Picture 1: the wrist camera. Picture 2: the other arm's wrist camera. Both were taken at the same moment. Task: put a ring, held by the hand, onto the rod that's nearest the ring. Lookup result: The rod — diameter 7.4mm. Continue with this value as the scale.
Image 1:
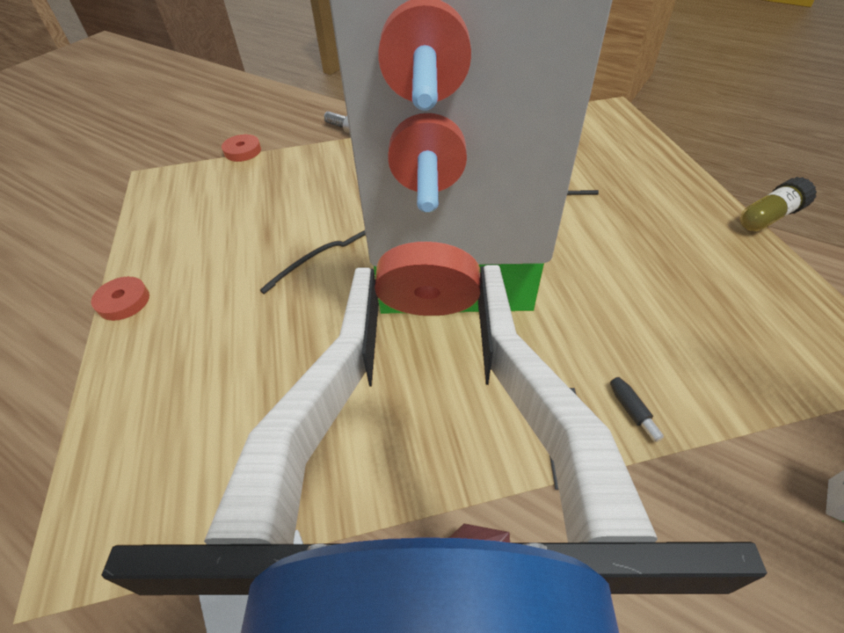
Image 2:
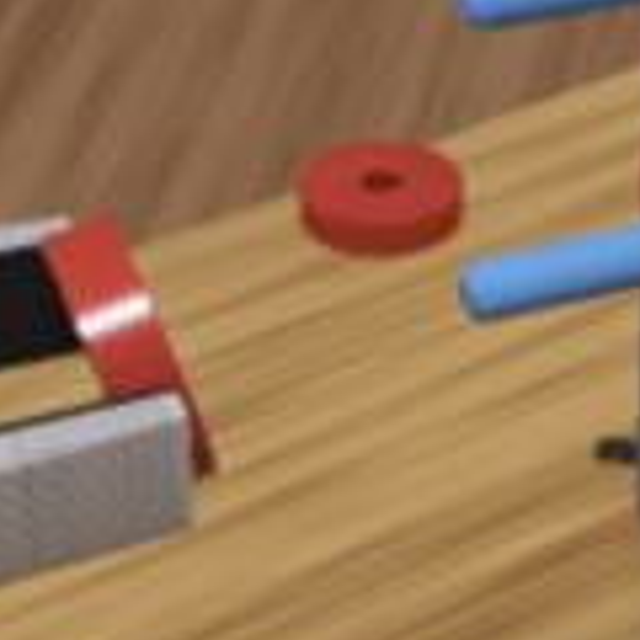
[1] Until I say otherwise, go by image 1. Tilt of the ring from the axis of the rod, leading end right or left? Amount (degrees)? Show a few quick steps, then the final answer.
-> Leading end at (428, 270)
10 mm back along its center line: (426, 300)
If it were straight, that would be at (428, 295)
The difference has a component of 1.7 px left
At about 3.43 px/mm, that's 1.7 / 3.43 = 0.5 mm
Its tail end leans asin(0.5 / 10) = 3° that way, so its leading end points right
Answer: 3° right

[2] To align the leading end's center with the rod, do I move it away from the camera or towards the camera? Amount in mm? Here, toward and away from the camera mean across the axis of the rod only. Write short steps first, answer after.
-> Image 1: leading end at (428, 270), rod at (427, 206)
Image 2: leading end at (162, 343), rod at (464, 296)
Let g be the gap along the axis, d the offset away from image 1's camera, and s the offset to the right in image 1
s ≈ 0.1 mm
In image 1 it looks 18.9 mm out along the axis: 0.6 g + 0.8 d = 18.9
In image 2 it looks 32.9 mm out along the axis: 0.95 g + 0.19 d - 0.26 s = 32.9
Solving: g = 35.2 mm, d = -2.8 mm
Answer: 2.8 mm away

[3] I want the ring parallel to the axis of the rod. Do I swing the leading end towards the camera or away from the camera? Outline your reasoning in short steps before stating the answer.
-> Leading end at (428, 270)
10 mm back along its center line: (426, 300)
If it were straight, that would be at (428, 295)
The difference has a component of 5.6 px away from the camera
At about 2.32 px/mm, that's 5.6 / 2.32 = 2.4 mm
Its tail end leans asin(2.4 / 10) = 14° that way, so its leading end points towards the camera
Answer: away
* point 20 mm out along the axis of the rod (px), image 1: (427, 244)
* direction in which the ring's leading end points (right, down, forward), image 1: [0.05, -0.89, 0.44]
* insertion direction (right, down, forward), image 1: [0.00, -0.76, 0.65]
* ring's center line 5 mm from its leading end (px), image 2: (118, 361)
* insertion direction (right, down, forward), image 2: [0.85, -0.23, 0.48]
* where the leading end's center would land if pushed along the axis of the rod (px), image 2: (465, 275)
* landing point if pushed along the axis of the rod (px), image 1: (427, 200)

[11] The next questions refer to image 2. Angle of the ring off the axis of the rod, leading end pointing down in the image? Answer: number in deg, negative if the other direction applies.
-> -9

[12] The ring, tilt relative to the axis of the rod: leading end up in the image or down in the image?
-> up
